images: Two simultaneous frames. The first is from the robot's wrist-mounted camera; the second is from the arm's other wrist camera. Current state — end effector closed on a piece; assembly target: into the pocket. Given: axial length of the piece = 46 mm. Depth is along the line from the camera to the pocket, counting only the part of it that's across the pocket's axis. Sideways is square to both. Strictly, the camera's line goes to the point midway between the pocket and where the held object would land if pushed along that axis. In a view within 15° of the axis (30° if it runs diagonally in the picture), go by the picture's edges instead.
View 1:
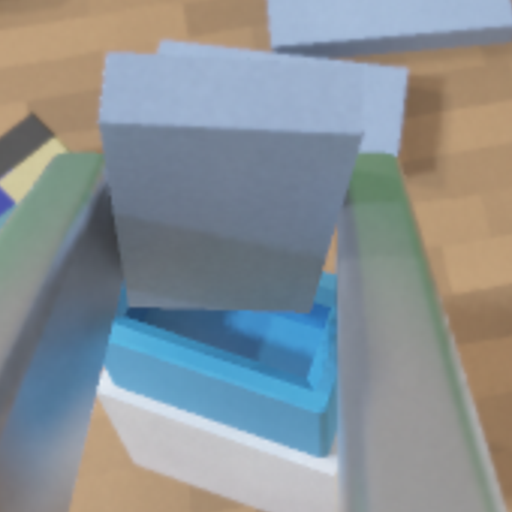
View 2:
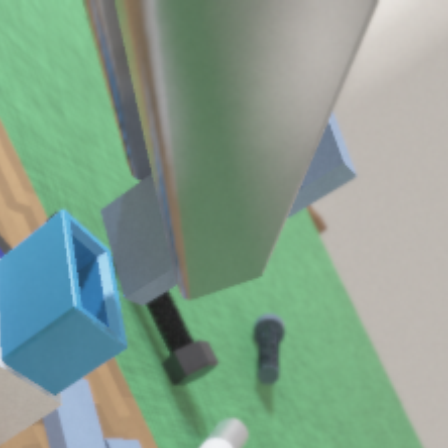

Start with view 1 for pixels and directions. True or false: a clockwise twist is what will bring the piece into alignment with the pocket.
True
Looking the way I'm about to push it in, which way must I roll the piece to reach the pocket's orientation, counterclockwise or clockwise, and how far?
Clockwise, 19°.
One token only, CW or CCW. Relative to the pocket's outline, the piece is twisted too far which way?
CCW
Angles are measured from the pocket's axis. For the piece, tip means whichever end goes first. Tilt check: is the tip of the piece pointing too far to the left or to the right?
left
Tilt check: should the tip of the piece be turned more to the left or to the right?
right
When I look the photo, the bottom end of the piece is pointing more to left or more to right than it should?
left
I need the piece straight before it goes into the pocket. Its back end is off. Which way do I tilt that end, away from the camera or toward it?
Away from the camera.
